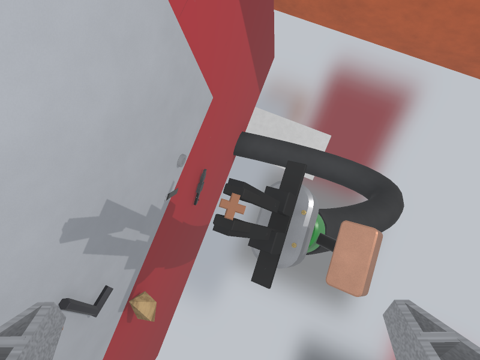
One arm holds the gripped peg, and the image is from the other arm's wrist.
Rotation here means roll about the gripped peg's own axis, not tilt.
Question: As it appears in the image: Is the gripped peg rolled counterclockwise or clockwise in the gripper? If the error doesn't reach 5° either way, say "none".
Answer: none
